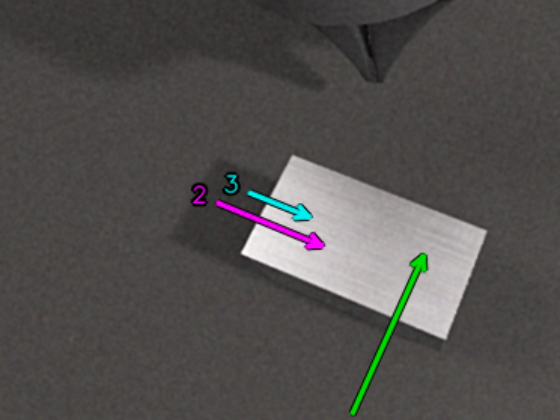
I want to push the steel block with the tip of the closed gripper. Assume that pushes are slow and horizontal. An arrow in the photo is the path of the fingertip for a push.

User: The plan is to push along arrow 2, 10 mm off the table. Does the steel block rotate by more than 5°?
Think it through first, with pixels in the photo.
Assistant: The push goes from (218, 203) to (321, 245).
In the photo, it goes mostly right.
The center of mass is at (370, 258). Projected to the push's height, it's at (373, 266).
The push's line passes through the center of mass.
Pushing right, through the center of mass, slides it with almost no turn.
Answer: No.
